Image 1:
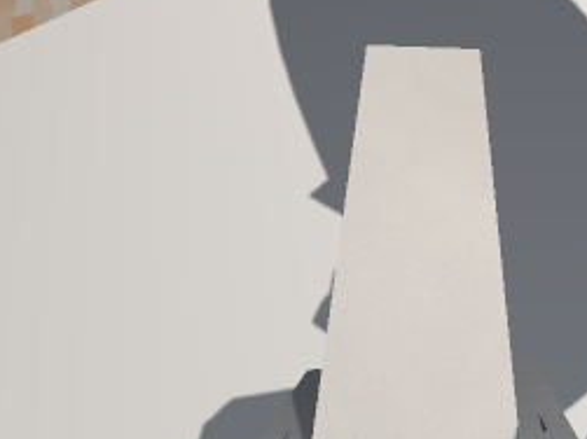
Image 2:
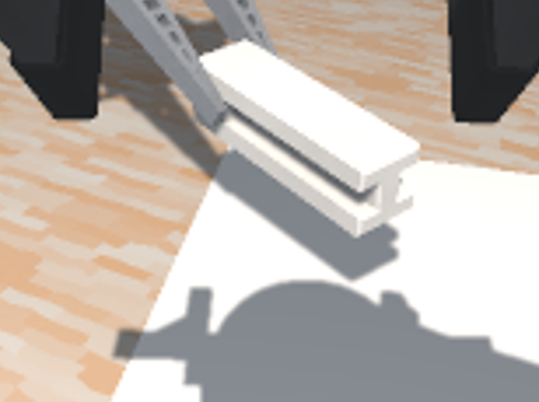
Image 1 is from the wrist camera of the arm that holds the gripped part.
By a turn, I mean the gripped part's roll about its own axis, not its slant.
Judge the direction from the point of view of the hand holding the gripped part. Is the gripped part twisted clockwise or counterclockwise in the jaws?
clockwise
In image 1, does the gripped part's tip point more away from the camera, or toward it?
away
